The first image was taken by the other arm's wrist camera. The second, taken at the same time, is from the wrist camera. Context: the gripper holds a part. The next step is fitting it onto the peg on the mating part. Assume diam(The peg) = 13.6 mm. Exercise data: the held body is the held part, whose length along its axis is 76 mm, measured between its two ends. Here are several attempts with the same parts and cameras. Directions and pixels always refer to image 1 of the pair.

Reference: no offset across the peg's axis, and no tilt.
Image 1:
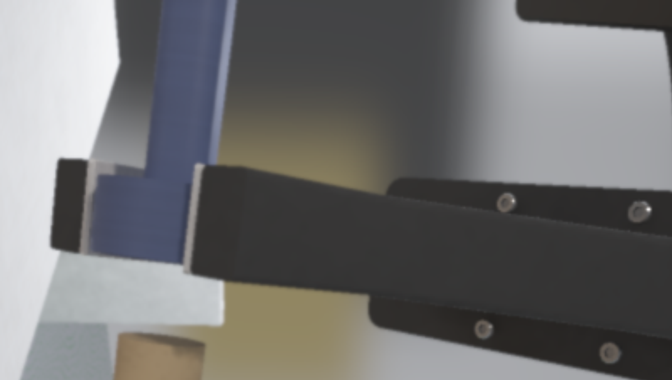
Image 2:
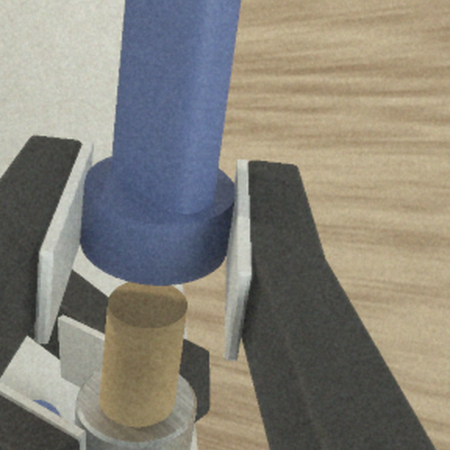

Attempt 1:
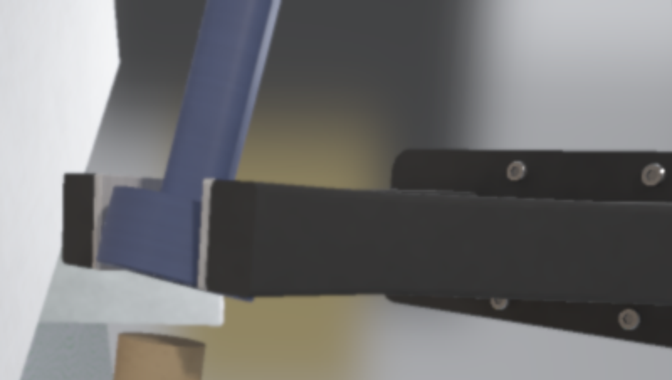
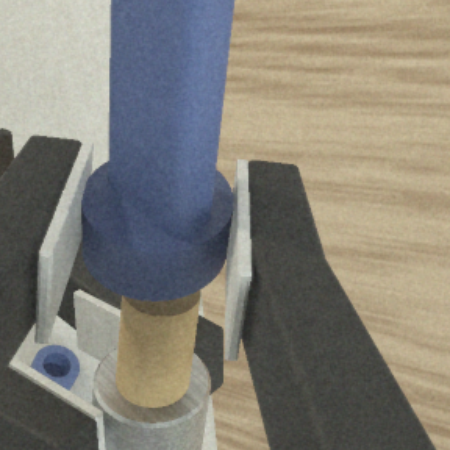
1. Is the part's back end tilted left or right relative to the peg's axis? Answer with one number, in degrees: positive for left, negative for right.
-7

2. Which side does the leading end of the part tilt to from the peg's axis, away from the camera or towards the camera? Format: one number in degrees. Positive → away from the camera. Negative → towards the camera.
-5

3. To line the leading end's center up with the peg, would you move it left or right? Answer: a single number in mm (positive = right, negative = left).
-0.9
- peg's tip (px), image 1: (162, 339)
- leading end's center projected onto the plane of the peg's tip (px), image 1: (168, 341)

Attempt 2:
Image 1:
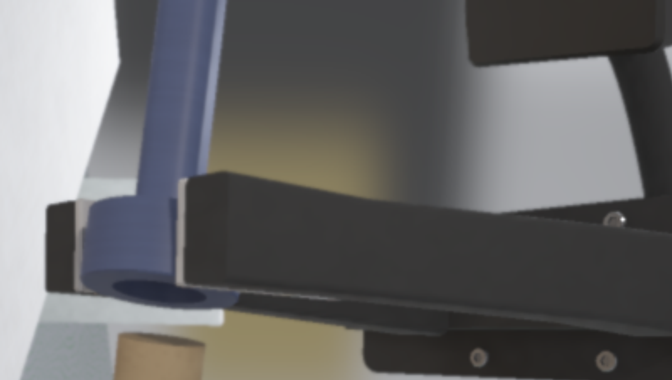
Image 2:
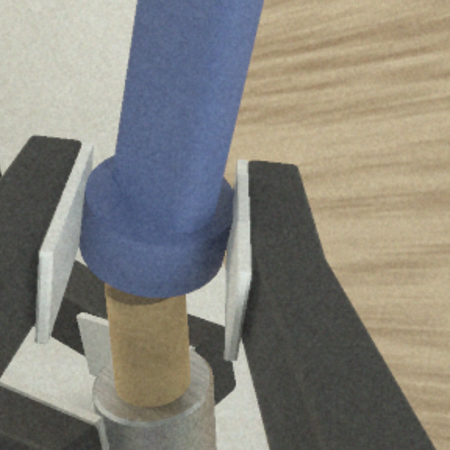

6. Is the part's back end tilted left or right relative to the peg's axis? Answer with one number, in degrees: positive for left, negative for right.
0

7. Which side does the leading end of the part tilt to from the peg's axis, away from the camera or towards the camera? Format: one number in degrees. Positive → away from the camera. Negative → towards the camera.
-16

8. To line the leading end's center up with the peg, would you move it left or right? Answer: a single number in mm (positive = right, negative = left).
+1.2
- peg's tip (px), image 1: (162, 339)
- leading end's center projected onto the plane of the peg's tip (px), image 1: (154, 337)

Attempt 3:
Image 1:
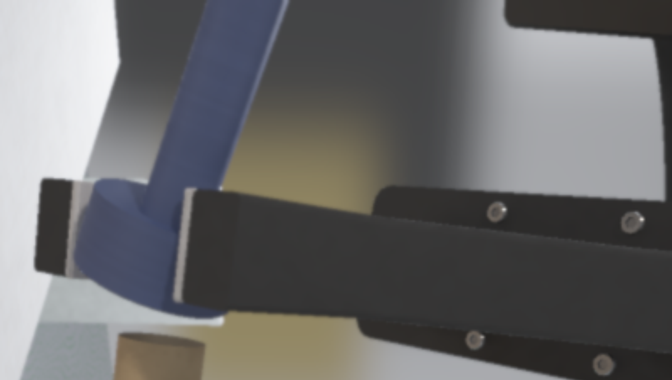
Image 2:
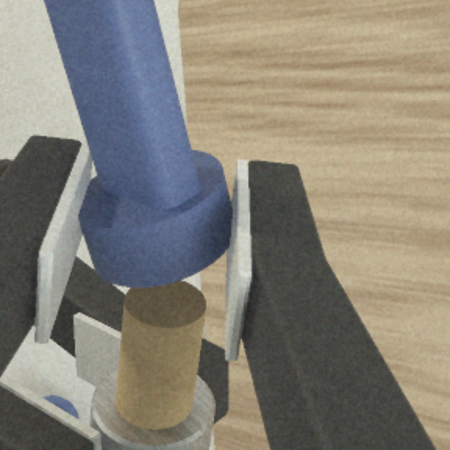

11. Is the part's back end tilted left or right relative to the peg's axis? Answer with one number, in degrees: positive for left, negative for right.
-12

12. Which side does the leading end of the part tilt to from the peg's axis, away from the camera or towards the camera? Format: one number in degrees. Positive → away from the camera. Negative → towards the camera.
+14

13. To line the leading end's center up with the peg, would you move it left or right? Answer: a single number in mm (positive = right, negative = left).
+2.4
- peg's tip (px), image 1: (162, 339)
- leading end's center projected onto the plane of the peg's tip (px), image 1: (146, 340)
